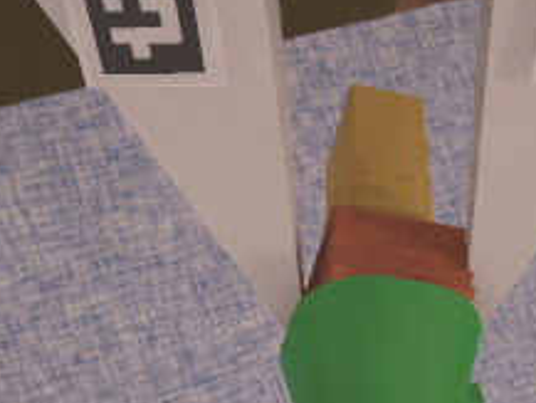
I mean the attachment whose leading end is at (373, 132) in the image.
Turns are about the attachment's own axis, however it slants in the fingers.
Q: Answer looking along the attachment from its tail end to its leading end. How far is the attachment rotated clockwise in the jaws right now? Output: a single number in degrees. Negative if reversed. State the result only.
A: 16

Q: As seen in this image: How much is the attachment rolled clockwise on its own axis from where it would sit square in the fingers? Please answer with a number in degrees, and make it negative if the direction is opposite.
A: 16

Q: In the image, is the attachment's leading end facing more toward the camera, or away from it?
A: away

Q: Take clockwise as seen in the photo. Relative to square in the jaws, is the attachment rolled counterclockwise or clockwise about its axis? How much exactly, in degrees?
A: 16° clockwise

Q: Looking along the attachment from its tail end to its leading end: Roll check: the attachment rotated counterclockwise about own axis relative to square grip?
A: no
